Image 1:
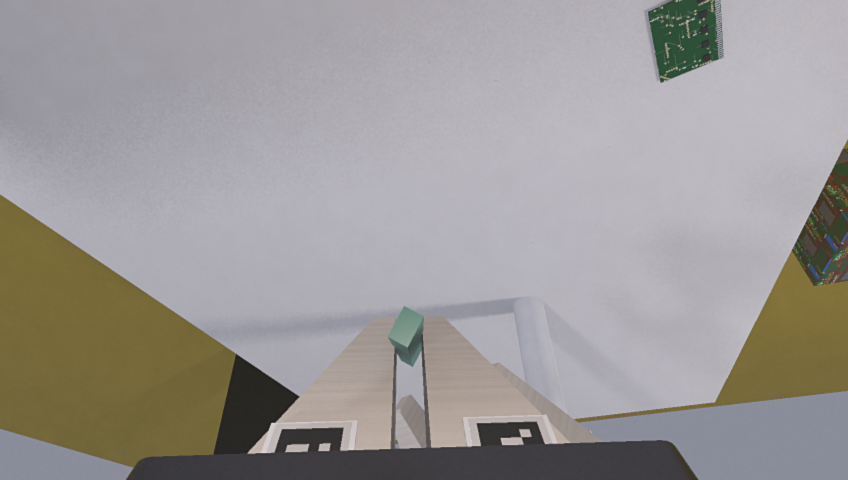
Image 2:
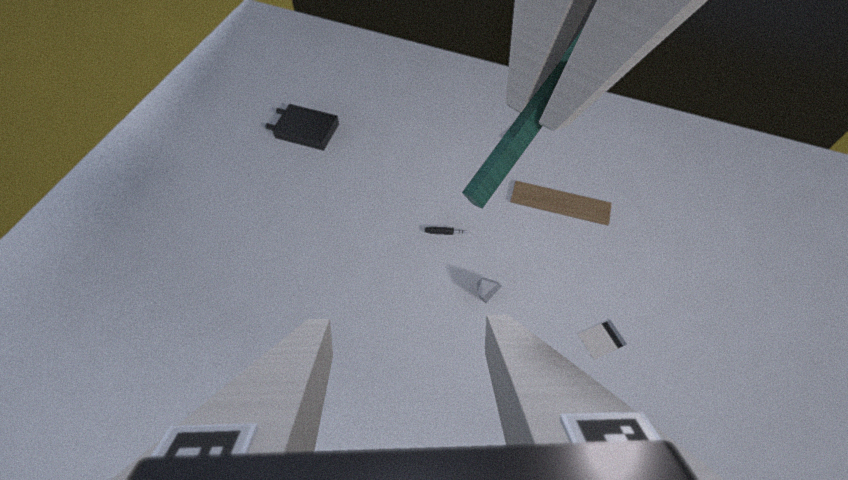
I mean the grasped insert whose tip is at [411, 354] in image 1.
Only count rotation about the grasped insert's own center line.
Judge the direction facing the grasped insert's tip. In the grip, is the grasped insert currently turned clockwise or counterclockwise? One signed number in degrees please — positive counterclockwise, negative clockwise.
+29

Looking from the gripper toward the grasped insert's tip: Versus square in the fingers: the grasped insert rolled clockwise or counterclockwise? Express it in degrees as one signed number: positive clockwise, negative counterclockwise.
+29
